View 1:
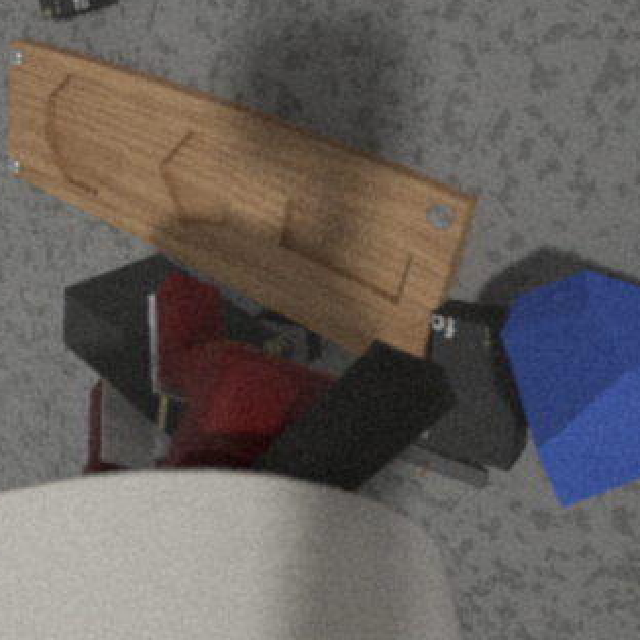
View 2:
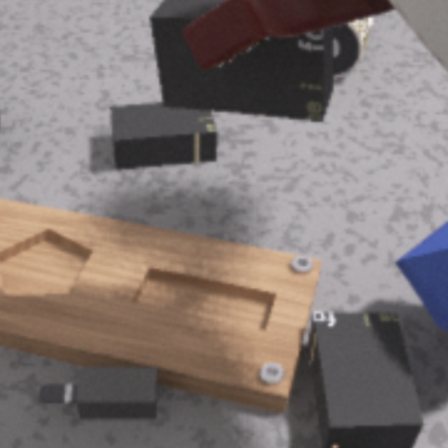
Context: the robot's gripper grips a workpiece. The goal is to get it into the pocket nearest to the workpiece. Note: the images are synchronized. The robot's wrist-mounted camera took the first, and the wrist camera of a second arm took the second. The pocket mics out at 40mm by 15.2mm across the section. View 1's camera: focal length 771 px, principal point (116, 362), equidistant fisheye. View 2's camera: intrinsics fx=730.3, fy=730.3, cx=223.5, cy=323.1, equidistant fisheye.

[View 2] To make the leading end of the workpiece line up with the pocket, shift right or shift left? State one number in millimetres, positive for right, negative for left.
-9.4
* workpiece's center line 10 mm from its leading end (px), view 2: (245, 62)

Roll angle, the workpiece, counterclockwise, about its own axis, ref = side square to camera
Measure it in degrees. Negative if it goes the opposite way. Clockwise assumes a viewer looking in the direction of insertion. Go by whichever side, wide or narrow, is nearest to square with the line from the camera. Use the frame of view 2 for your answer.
-17
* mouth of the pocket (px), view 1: (342, 249)
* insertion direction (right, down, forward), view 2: [-0.03, 0.67, 0.75]
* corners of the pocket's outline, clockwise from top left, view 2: (148, 266), (276, 293), (265, 330), (131, 301)
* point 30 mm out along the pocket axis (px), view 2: (206, 219)
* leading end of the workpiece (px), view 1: (217, 323)
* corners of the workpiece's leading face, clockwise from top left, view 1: (158, 252), (294, 344), (281, 400), (154, 305)
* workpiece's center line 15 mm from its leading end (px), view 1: (161, 349)

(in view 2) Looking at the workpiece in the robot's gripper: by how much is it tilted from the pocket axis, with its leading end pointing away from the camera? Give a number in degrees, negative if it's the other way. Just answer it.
2
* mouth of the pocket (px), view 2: (204, 297)

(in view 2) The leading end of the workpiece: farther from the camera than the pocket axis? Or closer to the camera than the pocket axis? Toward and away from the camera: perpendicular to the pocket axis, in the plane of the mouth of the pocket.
farther

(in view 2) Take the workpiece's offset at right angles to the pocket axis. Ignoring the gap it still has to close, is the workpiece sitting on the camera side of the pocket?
No
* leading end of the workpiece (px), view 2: (248, 98)
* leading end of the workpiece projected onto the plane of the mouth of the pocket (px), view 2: (237, 288)

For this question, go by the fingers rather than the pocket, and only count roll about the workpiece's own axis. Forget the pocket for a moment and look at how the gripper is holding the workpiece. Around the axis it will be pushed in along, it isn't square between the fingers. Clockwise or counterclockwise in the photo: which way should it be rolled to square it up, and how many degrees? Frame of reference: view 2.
clockwise, 20 degrees

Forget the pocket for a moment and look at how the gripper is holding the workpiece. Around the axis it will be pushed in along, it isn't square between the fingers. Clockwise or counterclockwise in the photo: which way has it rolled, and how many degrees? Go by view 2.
counterclockwise, 20 degrees
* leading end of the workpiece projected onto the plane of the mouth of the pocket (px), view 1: (373, 241)
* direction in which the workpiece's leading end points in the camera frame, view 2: [0.08, 0.65, 0.76]

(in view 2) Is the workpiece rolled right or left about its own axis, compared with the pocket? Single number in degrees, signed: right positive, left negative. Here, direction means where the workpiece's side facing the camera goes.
-2

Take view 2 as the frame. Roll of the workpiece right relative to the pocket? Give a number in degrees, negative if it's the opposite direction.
-2
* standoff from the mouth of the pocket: 65.0 mm
